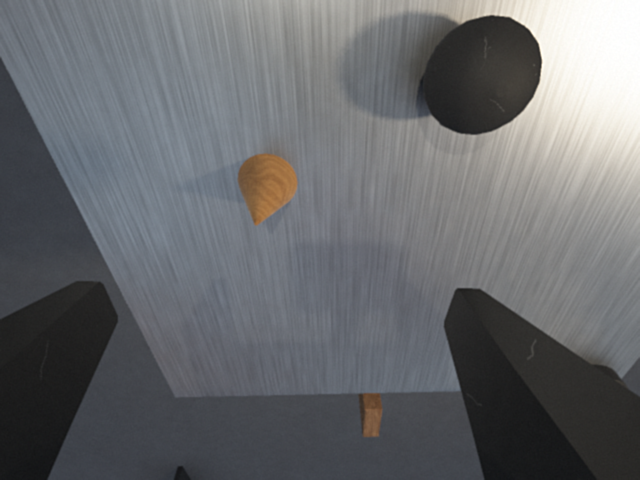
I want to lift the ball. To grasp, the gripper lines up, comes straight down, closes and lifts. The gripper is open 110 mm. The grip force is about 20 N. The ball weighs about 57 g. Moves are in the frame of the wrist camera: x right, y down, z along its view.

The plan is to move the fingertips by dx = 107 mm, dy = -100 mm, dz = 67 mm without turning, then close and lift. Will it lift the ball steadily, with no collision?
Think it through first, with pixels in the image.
Open fingertips: (395, 84) and (603, 90)
Their height above the table: 34 mm
Way in: clear.
The fingers overlap it by 23 mm from their tips.
Width at the pads: 54 mm
Once gripped, the pads press on it about 10° from head-on.
Weight: about 57 g
Center of mass: (478, 78), 3 mm horizontally from the middle of where it's gripped
The pads can hold that.
Answer: Yes

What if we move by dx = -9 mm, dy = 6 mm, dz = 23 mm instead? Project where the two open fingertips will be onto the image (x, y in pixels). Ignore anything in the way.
(123, 306) and (403, 311)

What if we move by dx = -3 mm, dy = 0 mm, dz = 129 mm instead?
(219, 267) and (376, 270)

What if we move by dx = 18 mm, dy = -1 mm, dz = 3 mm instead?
(170, 294) and (499, 300)

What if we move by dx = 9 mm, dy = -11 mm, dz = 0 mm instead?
(138, 266) and (476, 273)

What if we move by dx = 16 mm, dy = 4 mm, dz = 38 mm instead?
(202, 294) and (454, 299)

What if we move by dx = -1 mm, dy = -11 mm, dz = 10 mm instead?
(125, 264) and (434, 270)

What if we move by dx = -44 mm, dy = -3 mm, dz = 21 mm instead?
(30, 282) and (315, 288)

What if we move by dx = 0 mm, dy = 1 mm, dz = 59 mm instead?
(183, 280) and (404, 284)
